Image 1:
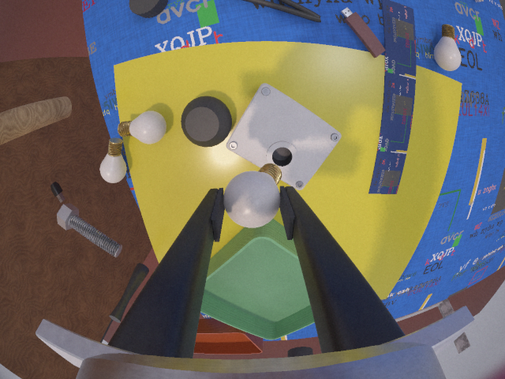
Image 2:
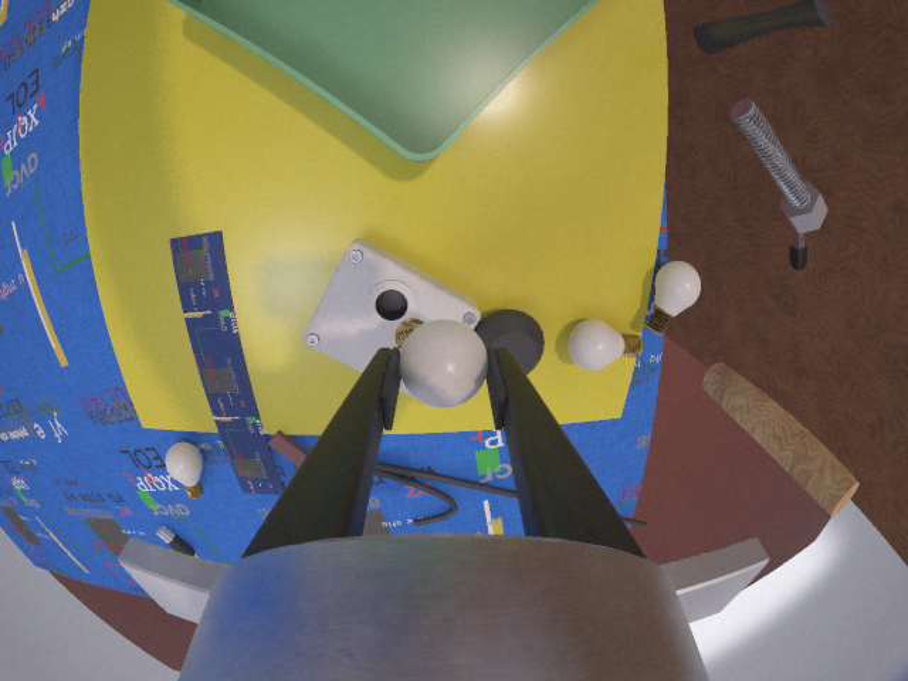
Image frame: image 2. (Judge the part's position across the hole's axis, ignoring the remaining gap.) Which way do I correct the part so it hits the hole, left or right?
left
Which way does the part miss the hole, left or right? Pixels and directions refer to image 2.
right
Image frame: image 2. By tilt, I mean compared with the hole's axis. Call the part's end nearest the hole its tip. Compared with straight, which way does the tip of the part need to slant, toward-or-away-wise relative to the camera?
Toward the camera
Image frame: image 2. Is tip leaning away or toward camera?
away
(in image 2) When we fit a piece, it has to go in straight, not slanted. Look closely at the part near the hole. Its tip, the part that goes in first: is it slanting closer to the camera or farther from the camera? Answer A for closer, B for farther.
B
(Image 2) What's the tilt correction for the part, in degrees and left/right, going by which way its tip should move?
19° right
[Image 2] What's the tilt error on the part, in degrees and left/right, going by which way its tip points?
19° left
